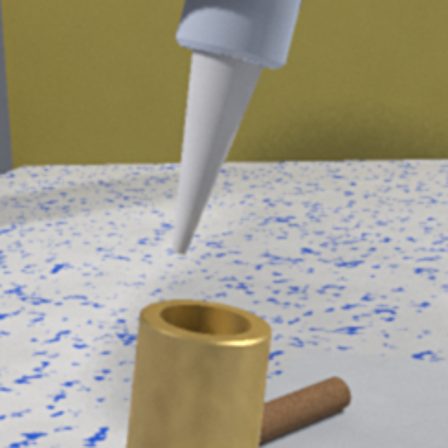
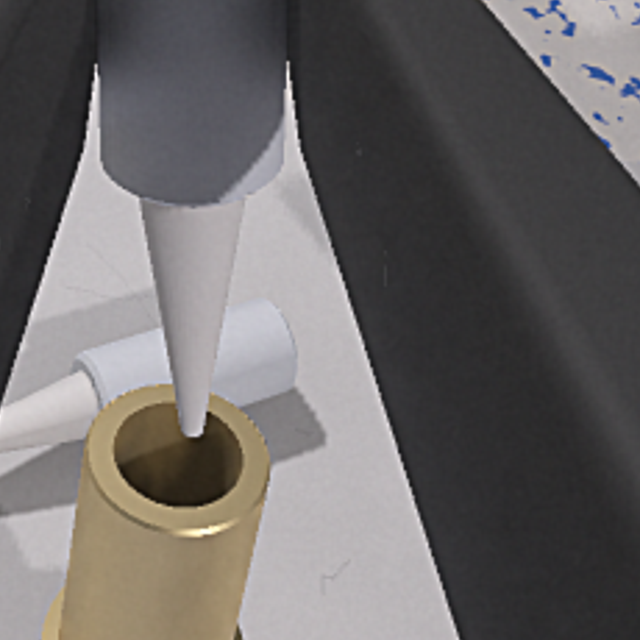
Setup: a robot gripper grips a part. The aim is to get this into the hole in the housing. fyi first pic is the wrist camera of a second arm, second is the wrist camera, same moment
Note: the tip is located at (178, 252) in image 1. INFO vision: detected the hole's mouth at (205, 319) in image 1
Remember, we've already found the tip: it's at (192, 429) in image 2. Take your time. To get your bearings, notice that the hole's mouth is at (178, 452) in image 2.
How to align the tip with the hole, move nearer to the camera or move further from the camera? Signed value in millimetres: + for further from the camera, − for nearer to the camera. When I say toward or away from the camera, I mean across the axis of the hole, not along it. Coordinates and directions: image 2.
5.4
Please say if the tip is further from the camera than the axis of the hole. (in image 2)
No
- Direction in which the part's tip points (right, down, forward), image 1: [-0.24, 0.97, 0.03]
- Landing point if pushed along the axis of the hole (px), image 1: (172, 312)
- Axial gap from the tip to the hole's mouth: 9.8 mm
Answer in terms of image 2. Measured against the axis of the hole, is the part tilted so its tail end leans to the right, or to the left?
Left
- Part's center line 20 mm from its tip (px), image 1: (209, 131)
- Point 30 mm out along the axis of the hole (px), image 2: (216, 243)
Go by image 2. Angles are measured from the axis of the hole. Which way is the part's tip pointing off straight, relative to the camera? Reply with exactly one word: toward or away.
toward
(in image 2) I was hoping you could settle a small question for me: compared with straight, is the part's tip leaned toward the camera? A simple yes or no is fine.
Yes
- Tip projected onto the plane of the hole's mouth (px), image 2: (180, 494)
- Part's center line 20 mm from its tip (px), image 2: (192, 268)
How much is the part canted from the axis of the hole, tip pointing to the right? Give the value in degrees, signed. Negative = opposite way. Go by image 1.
-8.0
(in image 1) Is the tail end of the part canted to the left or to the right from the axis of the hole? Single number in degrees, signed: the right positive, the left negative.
8.0
